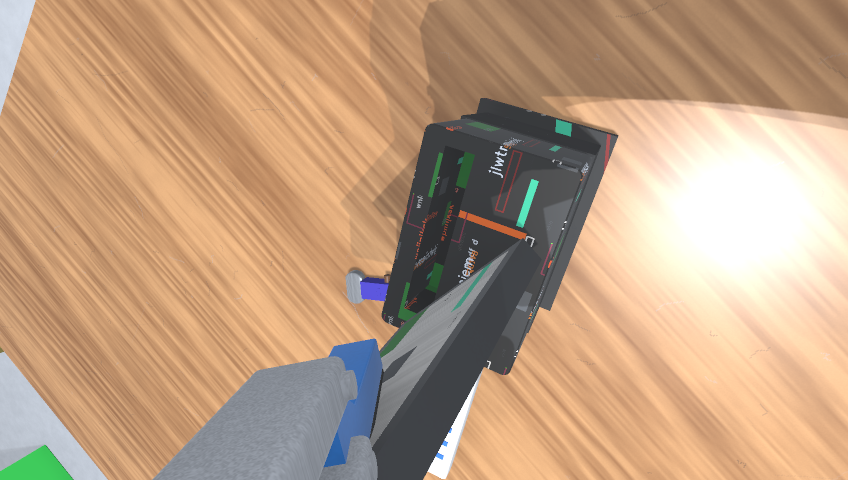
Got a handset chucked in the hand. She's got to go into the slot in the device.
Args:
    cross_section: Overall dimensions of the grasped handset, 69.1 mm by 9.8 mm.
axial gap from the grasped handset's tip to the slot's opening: 5.0 mm
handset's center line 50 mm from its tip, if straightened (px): [413, 356]
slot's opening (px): [436, 237]
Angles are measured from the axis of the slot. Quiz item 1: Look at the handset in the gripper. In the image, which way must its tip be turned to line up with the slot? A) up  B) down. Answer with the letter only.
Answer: B
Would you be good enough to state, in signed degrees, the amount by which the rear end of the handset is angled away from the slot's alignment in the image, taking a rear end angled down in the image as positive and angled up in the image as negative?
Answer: +8°
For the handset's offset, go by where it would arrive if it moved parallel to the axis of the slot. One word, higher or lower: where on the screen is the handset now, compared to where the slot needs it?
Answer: lower
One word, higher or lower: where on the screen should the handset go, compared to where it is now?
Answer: higher
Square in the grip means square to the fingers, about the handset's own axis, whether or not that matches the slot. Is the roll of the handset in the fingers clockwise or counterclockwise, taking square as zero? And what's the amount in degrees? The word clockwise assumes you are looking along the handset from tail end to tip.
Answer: counterclockwise, 31 degrees
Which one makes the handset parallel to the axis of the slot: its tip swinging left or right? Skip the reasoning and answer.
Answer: left
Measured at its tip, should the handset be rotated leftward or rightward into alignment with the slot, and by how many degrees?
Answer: Leftward, 3°
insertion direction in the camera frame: [0.38, -0.27, 0.88]
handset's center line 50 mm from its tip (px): [406, 374]
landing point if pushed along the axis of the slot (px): [469, 289]
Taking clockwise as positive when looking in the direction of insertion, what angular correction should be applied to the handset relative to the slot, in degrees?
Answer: -32°
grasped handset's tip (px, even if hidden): [465, 293]
